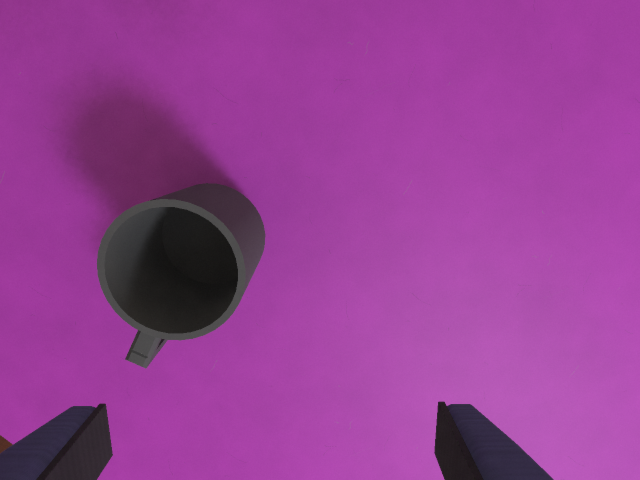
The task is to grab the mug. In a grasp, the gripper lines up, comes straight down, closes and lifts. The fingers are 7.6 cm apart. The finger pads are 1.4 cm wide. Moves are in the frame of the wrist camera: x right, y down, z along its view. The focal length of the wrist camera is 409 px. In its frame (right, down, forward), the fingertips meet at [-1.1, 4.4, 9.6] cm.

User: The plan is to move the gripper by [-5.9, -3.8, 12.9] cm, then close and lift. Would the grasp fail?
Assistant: No

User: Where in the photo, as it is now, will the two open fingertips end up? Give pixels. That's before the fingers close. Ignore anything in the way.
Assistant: [122, 251] and [261, 250]

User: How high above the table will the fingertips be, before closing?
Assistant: 4.2 cm

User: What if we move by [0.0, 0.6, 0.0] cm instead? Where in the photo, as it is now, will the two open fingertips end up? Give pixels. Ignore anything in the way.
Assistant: [110, 454] and [435, 452]

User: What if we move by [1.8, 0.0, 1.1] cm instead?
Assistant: [200, 409] and [490, 408]

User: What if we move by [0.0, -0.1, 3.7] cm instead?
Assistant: [169, 371] and [403, 370]

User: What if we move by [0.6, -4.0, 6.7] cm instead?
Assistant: [211, 249] and [402, 249]

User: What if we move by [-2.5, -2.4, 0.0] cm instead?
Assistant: [3, 325] and [329, 324]

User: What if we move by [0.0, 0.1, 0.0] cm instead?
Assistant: [110, 433] and [435, 431]
